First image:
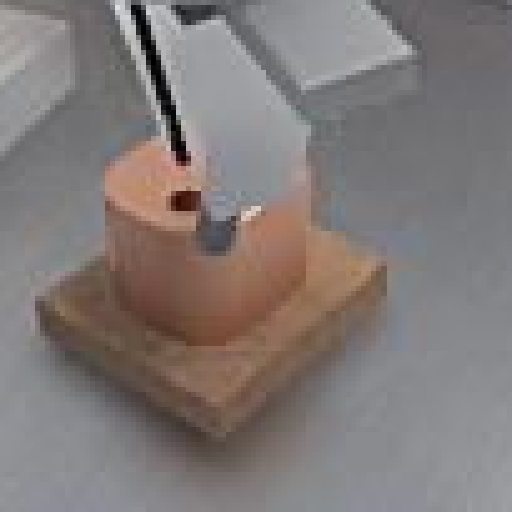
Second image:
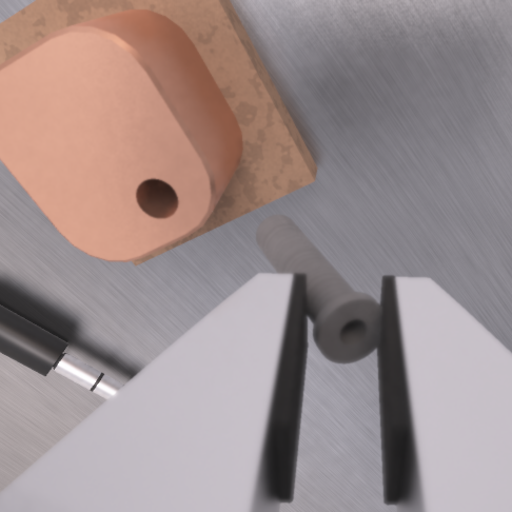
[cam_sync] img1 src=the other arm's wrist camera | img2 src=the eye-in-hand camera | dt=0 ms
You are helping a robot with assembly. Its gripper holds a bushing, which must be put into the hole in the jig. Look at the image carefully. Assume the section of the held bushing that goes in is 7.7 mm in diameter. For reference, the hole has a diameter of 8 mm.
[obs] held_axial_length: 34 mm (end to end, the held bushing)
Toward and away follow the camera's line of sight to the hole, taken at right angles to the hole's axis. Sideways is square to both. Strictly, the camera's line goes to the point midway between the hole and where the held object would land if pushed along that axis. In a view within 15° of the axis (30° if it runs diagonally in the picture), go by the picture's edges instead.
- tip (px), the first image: [214, 237]
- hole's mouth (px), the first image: [186, 201]
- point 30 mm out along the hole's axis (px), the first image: [178, 74]
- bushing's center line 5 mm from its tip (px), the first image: [217, 224]
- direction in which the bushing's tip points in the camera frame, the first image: [-0.22, 0.50, 0.84]
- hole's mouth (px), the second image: [157, 199]
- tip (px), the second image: [276, 234]
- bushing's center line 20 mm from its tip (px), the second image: [316, 285]
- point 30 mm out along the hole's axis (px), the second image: [97, 273]
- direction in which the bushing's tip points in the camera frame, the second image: [-0.41, -0.51, 0.76]
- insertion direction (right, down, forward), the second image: [0.02, -0.54, 0.84]
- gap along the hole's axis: 8.4 mm
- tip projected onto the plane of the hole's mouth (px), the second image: [281, 216]
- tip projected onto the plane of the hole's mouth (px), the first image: [216, 272]
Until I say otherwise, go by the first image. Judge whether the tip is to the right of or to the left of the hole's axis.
right
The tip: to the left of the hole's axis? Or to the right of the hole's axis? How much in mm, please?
4.8 mm right
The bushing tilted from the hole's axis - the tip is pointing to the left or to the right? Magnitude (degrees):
7° left
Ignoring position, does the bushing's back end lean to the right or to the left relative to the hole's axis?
right
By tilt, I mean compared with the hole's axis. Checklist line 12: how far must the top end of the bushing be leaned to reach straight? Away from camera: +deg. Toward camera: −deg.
24°
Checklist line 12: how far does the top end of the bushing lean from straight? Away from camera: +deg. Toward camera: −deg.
-24°
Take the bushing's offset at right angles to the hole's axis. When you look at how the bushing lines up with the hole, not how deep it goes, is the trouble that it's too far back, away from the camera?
No
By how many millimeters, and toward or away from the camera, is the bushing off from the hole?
23.3 mm toward the camera.
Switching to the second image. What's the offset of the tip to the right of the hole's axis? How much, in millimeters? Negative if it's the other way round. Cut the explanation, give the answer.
21.7
